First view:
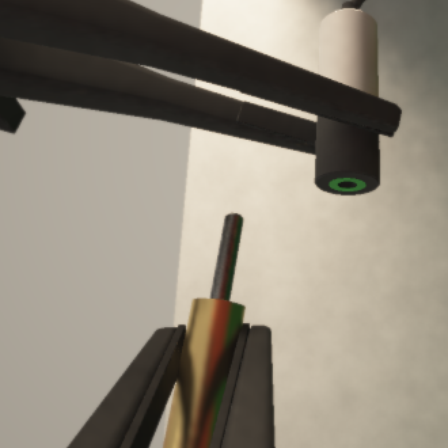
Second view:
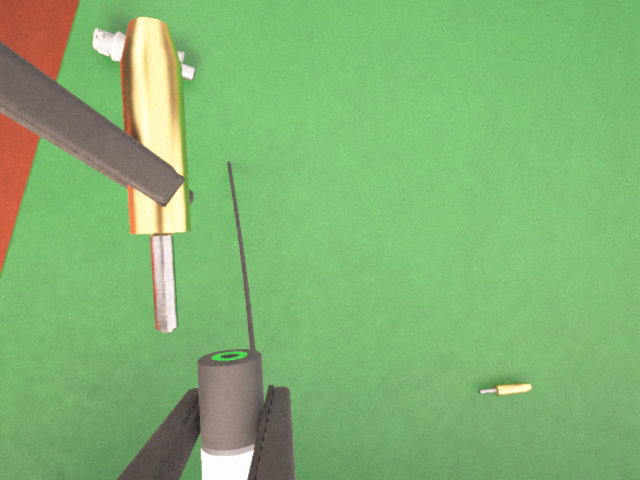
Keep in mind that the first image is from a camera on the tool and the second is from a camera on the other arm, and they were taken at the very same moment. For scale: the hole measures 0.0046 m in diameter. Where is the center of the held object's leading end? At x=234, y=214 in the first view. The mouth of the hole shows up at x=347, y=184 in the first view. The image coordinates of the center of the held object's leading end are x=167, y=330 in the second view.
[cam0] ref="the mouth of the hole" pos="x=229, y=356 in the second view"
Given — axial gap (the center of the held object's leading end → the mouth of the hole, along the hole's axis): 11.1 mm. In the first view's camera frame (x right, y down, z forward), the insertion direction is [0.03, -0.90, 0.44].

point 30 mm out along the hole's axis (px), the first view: x=346, y=319
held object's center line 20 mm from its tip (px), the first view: x=217, y=314
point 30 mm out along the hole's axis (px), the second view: x=223, y=232
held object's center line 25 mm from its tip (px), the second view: x=159, y=194
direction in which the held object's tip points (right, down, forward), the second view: [0.04, 1.00, 0.04]
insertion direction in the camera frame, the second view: [0.06, 1.00, -0.03]
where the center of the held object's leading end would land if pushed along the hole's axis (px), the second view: x=169, y=391
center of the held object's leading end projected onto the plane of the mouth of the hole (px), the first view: x=239, y=165

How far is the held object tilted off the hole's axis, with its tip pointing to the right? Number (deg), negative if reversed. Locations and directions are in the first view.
4.4

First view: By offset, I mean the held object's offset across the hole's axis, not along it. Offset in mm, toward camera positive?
8.2 mm

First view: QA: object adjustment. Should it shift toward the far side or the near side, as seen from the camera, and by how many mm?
Far side, 8.2 mm

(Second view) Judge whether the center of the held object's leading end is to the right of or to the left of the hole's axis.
left

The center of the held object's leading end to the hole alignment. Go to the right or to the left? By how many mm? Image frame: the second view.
12.3 mm right
